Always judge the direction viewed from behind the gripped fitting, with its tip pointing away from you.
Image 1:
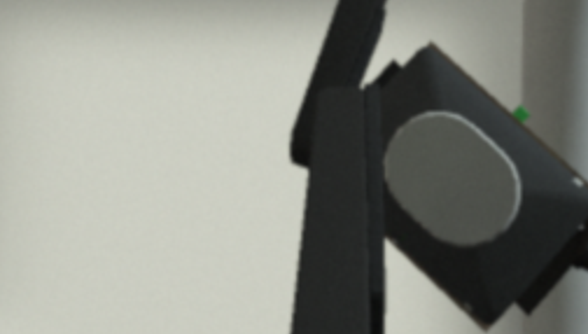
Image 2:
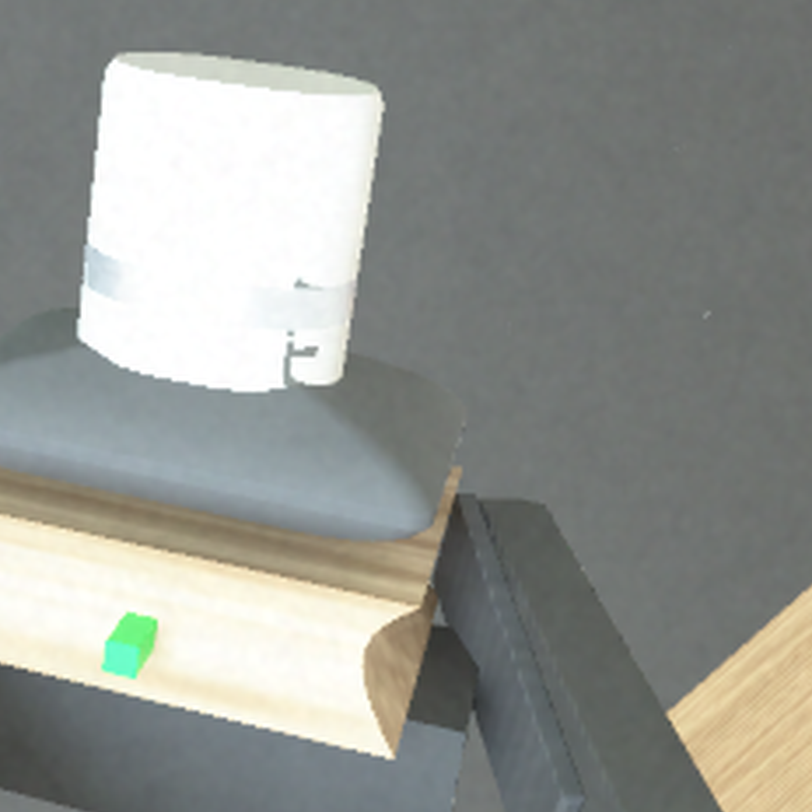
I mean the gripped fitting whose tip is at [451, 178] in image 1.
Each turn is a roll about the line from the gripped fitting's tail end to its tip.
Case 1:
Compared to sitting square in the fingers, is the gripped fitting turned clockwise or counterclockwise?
Counterclockwise
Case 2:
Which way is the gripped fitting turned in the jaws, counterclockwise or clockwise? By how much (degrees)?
Counterclockwise, 23°
